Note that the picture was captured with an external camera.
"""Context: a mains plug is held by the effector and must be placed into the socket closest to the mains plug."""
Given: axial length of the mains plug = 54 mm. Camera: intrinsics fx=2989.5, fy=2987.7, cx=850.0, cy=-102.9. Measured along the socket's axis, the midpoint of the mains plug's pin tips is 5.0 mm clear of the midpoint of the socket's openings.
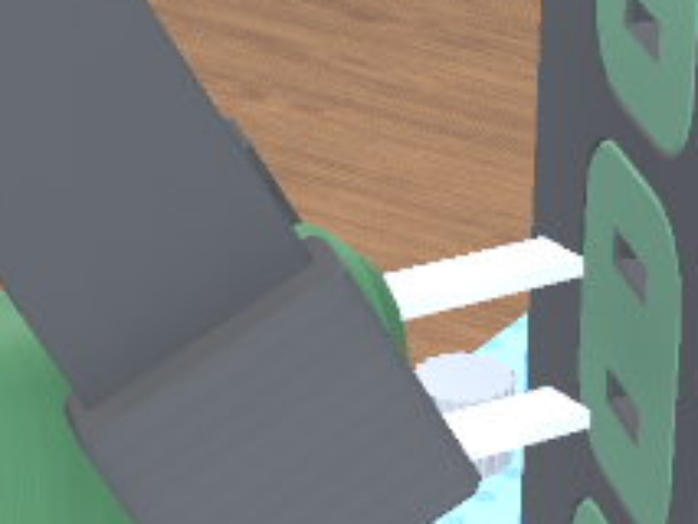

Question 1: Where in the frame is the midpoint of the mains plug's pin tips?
(570, 330)

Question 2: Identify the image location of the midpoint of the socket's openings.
(625, 336)

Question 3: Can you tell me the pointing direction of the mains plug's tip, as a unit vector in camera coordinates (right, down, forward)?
[0.81, -0.14, 0.57]

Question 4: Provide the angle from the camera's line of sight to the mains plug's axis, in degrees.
62°

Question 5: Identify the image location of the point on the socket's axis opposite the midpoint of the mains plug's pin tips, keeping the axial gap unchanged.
(566, 344)

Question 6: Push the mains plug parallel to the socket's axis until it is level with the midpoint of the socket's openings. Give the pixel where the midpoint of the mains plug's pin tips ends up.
(630, 323)

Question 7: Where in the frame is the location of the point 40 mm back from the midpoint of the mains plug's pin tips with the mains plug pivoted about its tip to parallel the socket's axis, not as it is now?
(57, 395)

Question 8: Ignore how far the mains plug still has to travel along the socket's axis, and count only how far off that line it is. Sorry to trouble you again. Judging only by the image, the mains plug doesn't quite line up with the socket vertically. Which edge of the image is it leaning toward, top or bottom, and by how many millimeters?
Top, 1.0 mm

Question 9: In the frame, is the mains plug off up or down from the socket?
up

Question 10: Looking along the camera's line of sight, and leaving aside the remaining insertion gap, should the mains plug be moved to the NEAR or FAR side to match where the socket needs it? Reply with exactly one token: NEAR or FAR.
FAR

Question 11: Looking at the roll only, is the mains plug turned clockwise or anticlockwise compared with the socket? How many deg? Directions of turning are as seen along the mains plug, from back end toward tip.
Anticlockwise, 8°

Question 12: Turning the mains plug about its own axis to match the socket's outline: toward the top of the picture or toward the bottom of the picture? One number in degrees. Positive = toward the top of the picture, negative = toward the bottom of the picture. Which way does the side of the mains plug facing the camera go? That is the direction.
-8

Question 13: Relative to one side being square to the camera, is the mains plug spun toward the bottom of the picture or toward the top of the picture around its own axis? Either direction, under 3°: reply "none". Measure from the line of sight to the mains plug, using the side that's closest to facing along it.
Down

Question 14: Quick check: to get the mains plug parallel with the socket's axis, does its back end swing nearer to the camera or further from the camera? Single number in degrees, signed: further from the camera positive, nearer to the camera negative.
11

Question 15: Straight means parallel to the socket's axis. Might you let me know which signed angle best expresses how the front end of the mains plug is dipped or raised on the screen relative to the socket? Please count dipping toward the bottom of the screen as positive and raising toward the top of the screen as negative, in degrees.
-6°

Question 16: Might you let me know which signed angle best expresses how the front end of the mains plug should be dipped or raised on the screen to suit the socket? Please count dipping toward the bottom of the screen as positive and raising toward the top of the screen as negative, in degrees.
+6°
